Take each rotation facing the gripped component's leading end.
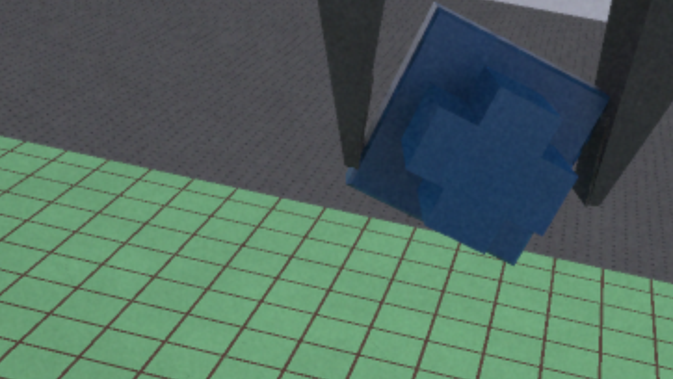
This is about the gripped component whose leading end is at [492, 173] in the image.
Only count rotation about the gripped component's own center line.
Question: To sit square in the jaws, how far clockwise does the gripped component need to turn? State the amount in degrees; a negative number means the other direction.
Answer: -17
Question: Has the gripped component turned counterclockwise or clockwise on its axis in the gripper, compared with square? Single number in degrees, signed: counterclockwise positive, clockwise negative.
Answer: -17
